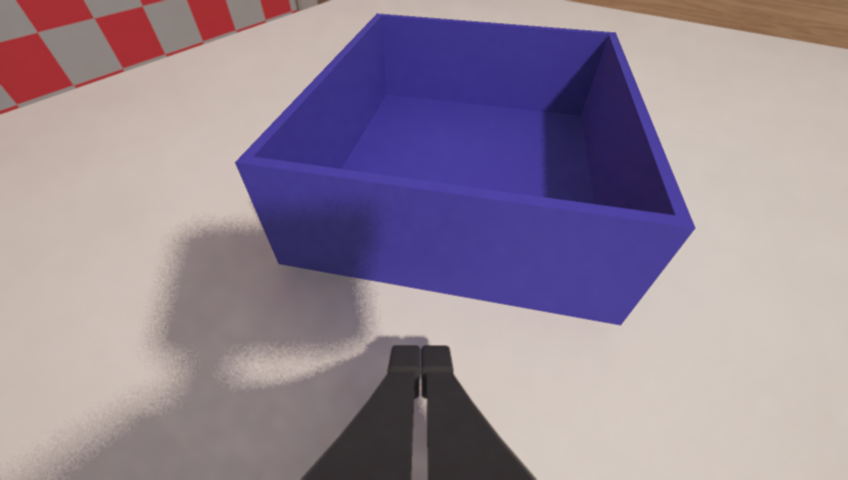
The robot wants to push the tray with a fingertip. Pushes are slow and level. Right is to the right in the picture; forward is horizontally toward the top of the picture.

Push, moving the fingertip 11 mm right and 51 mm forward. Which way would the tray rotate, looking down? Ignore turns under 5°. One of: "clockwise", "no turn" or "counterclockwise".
no turn

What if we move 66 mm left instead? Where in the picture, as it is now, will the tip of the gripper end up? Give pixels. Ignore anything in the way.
[197, 357]

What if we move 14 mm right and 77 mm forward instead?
[454, 192]

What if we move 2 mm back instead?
[420, 364]

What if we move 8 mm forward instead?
[420, 334]
